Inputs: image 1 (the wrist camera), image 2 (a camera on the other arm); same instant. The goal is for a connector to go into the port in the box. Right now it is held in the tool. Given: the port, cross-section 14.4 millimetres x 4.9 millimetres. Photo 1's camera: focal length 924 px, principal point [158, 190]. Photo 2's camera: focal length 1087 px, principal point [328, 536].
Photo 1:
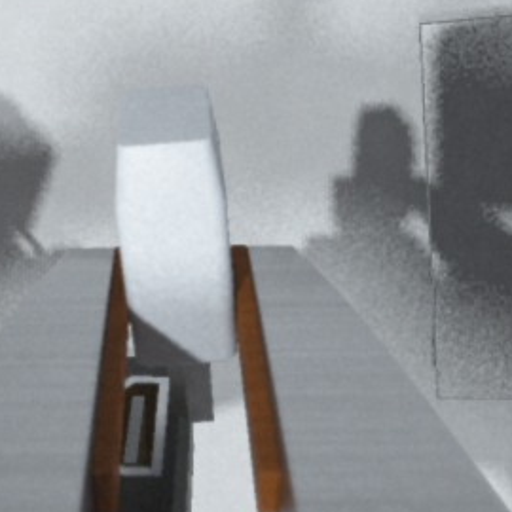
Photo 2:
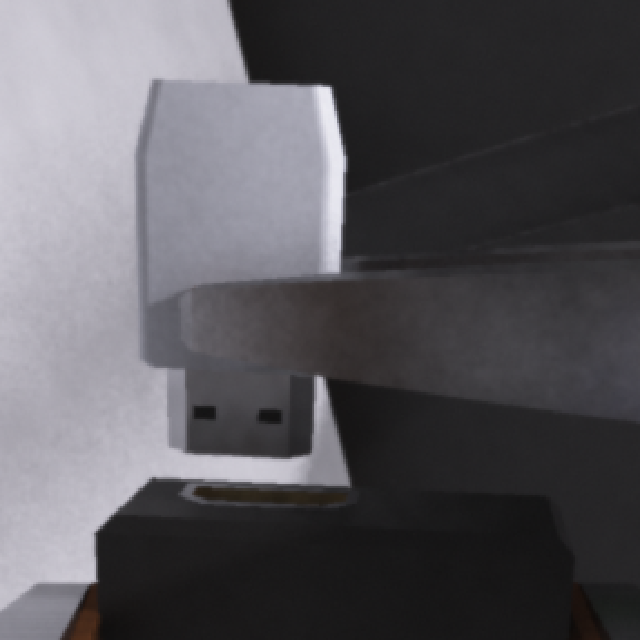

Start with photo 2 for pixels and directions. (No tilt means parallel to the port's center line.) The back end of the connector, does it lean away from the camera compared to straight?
No
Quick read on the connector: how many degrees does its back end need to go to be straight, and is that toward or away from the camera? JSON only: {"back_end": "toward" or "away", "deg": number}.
{"back_end": "away", "deg": 4.6}
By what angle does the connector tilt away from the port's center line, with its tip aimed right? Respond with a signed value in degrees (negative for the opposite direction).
-0.9
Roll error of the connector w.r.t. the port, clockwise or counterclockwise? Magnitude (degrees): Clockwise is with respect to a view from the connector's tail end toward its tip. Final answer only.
3.0° counterclockwise
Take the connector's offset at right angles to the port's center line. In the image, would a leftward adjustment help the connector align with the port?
No
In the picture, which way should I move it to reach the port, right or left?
right
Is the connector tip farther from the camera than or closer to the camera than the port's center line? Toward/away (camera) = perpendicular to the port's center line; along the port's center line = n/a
Farther
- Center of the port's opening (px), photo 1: [134, 422]
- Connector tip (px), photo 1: [192, 382]
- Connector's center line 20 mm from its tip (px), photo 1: [176, 230]
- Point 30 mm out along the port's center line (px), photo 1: [124, 179]
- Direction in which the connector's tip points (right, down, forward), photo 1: [0.10, 0.89, 0.45]
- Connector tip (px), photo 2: [240, 450]
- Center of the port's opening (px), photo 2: [268, 496]
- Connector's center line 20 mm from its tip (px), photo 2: [242, 240]
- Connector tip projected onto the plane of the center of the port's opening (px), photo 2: [240, 477]
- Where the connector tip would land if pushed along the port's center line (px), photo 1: [192, 402]
